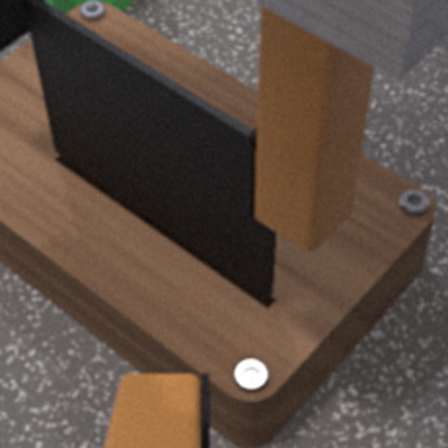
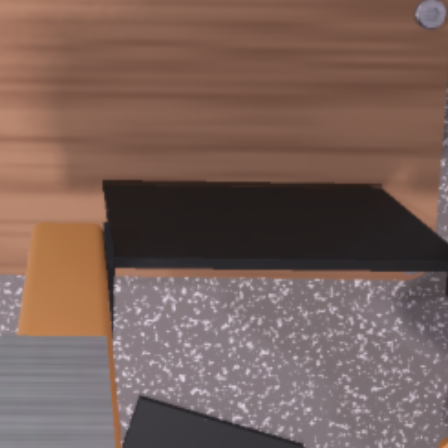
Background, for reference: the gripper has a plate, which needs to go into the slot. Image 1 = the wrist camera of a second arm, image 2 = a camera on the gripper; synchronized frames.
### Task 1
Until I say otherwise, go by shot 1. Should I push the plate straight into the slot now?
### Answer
Yes. It's lined up and straight, so slide it straight in.
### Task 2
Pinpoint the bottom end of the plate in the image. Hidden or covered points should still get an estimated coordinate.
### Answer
[157, 218]
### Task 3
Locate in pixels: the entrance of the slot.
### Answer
[159, 225]
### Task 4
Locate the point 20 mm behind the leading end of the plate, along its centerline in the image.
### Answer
[152, 159]
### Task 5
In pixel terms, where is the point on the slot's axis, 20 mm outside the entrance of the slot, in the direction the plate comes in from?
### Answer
[152, 167]
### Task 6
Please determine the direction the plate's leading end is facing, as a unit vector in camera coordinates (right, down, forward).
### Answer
[0.02, 0.61, 0.79]
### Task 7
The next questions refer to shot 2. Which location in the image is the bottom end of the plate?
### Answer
[243, 191]
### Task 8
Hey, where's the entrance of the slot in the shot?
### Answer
[241, 188]
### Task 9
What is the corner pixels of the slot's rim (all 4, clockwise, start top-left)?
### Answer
[102, 179], [382, 183], [381, 196], [102, 192]
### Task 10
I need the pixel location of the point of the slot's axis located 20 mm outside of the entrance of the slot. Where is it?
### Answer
[258, 214]
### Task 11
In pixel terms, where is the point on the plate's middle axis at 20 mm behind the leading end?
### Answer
[261, 218]
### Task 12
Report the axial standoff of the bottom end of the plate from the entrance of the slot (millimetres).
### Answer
2 mm
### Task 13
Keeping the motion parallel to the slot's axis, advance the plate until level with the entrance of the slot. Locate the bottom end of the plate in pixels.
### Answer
[241, 188]
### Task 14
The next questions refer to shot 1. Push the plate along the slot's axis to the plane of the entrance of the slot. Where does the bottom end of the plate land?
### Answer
[158, 225]
